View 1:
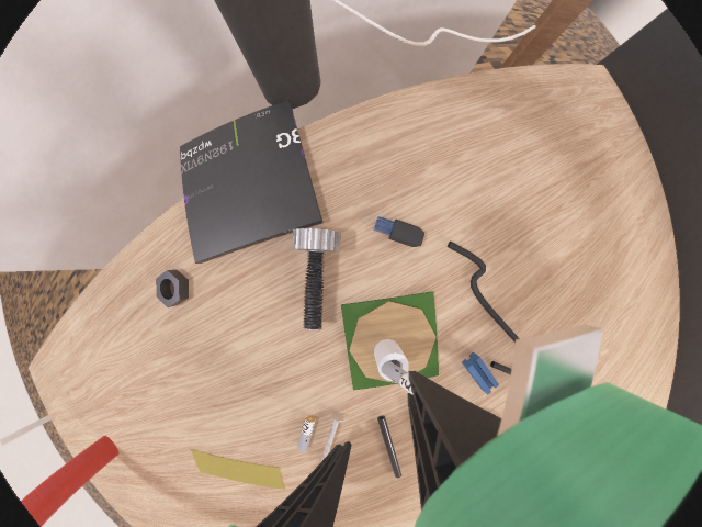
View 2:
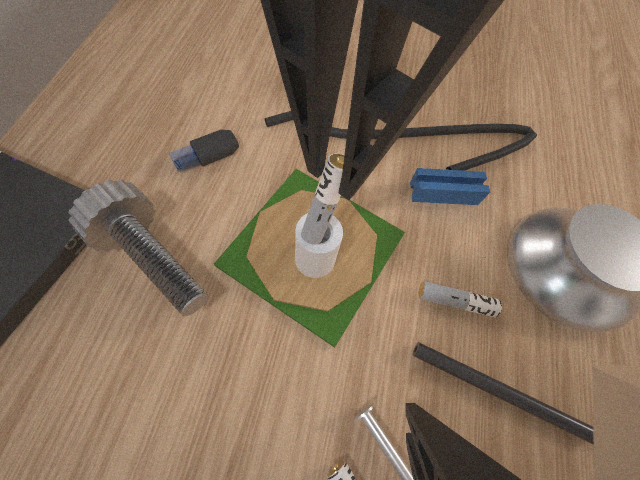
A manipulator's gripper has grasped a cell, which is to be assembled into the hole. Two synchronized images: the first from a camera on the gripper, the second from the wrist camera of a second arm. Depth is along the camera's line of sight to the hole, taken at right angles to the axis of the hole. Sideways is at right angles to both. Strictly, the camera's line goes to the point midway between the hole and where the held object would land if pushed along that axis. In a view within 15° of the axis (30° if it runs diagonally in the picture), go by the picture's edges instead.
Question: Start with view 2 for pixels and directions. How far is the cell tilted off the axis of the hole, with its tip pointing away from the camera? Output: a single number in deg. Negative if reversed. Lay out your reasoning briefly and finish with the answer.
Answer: Tip at [311, 236]
30 mm back along its center line: [330, 188]
If it were straight, that would be at [314, 203]
The difference has a component of 19.3 px away from the camera
At about 2.1 px/mm, that's 19.3 / 2.1 = 9.2 mm
Its rear end leans asin(9.2 / 30) = 18° that way, so its tip points towards the camera
So: -18
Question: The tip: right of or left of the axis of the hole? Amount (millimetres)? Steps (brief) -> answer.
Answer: Tip at [311, 236], hole at [319, 231]
Gap along the axis ≈ 1.8 mm
Pushed straight in, it lands at [311, 238]
Its miss has a component of 7.2 px left
Scale that way ≈ 2.07 px/mm
Offset = 7.2 / 2.07 = 3.5 mm
So: 3.5 mm left
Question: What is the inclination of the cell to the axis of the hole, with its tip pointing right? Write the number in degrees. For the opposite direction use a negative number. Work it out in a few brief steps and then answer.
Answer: Tip at [311, 236]
30 mm back along its center line: [330, 188]
If it were straight, that would be at [314, 203]
The difference has a component of 13.4 px right
At about 2.47 px/mm, that's 13.4 / 2.47 = 5.4 mm
Its rear end leans asin(5.4 / 30) = 10° that way, so its tip points left
So: -10
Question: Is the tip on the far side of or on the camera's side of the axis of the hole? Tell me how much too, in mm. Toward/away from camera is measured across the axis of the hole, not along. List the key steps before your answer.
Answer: View 2: tip at [311, 236], hole at [319, 231]
View 1: tip at [387, 367], hole at [393, 367]
Let g be the gap along the axis, d the offset away from view 2's camera, and s the offset to the right in view 2
s ≈ -3.5 mm
In view 2 it looks -2.9 mm out along the axis: 0.45 g + 0.89 d + 0.02 s = -2.9
In view 1 it looks -1.6 mm out along the axis: 0.43 g - 0.17 d + 0.88 s = -1.6
Solving: g = 1.8 mm, d = -4.1 mm
So: 4.1 mm to the camera's side
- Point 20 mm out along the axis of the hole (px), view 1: [398, 378]
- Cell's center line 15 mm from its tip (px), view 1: [397, 374]
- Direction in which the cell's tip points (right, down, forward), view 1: [-0.36, 0.02, 0.93]
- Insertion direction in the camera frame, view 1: [-0.01, 0.00, 1.00]
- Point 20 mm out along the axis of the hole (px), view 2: [322, 210]
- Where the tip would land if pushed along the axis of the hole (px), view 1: [386, 366]
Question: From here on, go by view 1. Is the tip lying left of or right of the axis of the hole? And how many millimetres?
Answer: 4.7 mm left
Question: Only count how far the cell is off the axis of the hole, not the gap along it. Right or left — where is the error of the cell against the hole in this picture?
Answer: Left
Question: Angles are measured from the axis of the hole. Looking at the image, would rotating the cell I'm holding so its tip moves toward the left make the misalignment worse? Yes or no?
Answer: Yes
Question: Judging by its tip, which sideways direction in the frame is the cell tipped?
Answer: Left
